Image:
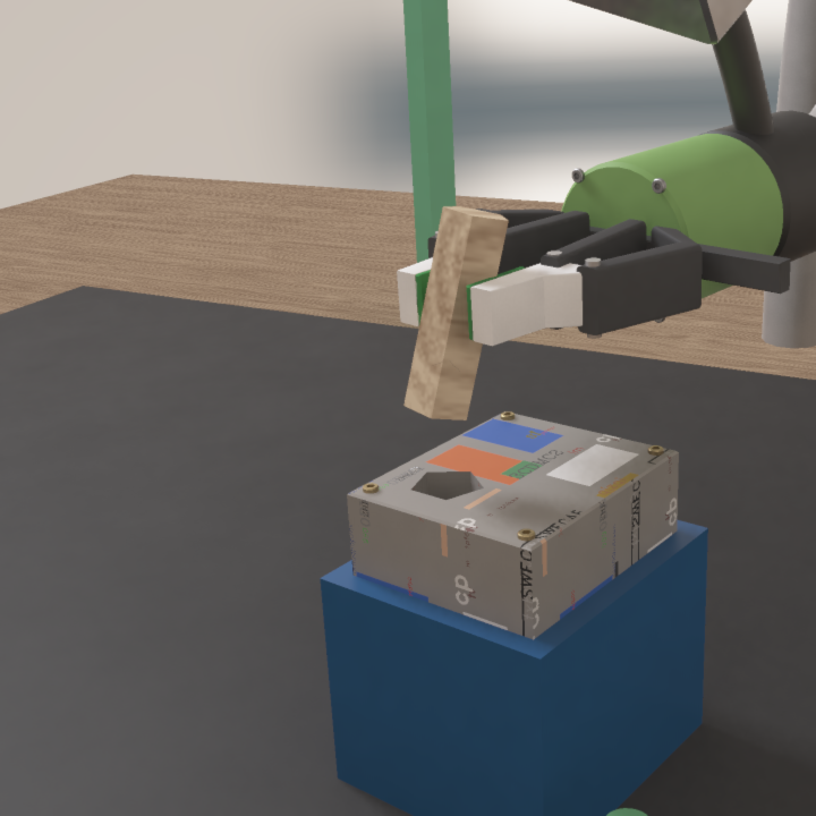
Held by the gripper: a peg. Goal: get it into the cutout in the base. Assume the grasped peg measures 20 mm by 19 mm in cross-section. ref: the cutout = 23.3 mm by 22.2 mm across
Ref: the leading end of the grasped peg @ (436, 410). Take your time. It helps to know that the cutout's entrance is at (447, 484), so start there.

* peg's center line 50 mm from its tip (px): (468, 253)
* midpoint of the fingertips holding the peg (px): (443, 307)
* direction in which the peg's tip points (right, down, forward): [-0.19, 0.95, 0.26]
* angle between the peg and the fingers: 75°
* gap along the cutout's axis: 26.0 mm
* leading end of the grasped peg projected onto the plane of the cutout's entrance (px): (440, 486)
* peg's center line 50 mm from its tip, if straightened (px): (428, 253)

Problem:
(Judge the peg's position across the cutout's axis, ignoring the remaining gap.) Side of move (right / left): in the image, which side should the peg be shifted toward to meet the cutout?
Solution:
Right

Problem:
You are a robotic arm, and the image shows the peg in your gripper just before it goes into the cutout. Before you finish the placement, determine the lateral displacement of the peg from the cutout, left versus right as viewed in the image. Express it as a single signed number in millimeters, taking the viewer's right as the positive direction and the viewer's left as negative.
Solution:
-2.3 mm

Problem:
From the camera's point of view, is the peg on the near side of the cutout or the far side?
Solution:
The near side.

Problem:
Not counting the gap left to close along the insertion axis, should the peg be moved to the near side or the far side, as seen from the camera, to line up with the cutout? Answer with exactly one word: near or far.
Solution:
far

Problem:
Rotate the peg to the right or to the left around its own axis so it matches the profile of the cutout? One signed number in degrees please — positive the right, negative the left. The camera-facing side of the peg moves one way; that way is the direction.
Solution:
7

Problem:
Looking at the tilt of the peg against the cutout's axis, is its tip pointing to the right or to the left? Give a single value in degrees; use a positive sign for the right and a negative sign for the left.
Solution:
-14

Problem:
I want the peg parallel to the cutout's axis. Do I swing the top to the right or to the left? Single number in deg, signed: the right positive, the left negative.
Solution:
-14
